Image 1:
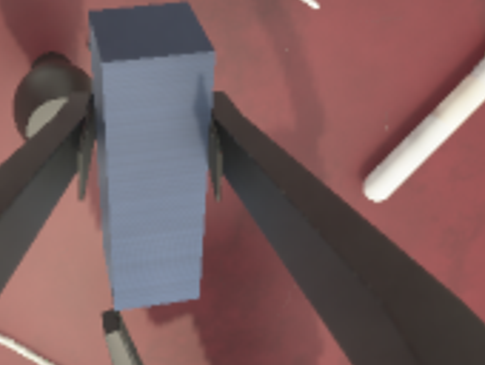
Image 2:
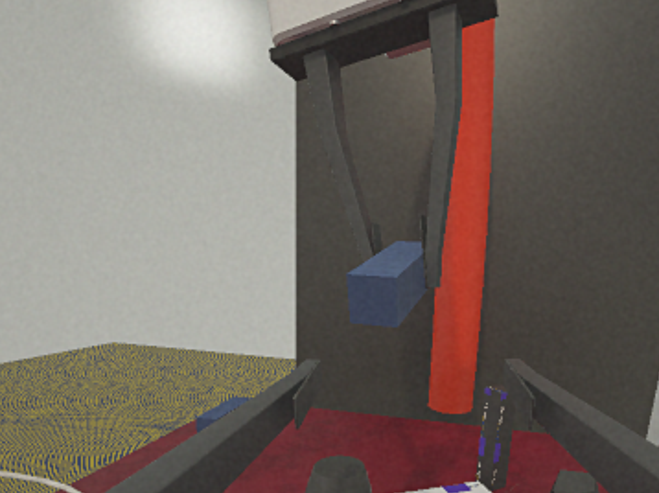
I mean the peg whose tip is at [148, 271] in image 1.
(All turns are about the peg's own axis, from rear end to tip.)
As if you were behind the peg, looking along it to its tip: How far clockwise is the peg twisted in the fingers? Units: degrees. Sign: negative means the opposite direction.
-10

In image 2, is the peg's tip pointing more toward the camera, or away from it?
toward

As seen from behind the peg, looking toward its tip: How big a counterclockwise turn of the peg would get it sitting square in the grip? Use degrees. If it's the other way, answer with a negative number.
-10

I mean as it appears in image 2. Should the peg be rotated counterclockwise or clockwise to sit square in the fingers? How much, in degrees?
10° counterclockwise

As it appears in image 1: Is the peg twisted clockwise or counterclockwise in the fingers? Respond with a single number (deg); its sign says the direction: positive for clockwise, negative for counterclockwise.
-10
